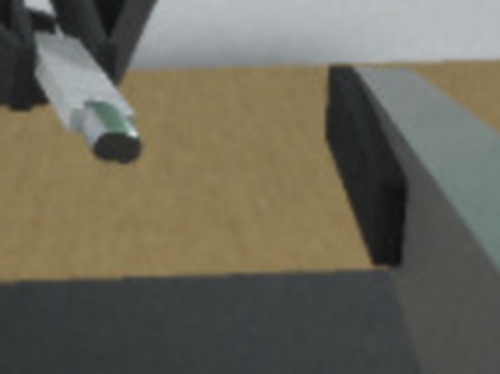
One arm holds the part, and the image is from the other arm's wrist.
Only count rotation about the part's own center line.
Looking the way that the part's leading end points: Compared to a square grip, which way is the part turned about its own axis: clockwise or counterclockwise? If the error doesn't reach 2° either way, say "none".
Counterclockwise
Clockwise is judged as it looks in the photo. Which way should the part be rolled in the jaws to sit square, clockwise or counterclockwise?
Counterclockwise
